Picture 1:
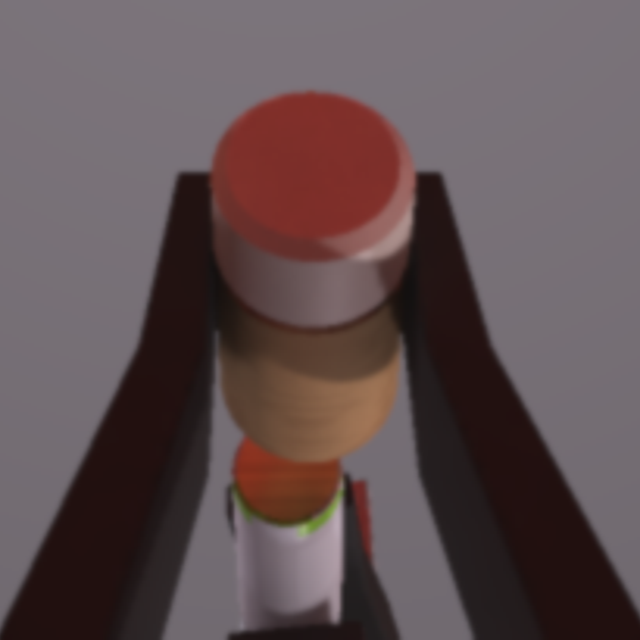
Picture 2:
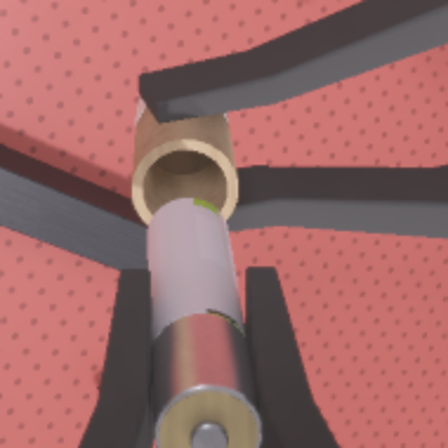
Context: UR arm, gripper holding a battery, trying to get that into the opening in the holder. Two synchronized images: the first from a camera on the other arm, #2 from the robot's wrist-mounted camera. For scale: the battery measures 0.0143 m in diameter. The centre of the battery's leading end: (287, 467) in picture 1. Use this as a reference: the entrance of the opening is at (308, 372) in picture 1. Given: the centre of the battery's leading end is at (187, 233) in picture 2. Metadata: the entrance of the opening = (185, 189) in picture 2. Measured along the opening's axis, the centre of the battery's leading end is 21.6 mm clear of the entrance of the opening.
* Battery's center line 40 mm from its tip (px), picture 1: (290, 622)
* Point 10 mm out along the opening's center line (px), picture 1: (307, 417)
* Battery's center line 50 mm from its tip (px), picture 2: (208, 435)
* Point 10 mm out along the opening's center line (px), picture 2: (186, 214)
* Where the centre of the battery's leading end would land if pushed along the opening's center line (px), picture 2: (185, 177)
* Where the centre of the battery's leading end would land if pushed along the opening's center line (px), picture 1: (287, 373)

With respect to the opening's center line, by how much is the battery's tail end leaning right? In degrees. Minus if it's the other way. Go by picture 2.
2

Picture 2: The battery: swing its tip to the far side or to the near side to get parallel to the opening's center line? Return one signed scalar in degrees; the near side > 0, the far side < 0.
-1

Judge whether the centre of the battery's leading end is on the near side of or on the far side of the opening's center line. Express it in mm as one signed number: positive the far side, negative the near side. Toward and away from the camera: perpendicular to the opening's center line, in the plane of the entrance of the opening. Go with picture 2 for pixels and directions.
-3

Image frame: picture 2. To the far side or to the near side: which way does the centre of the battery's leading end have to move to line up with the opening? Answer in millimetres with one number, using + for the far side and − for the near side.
3
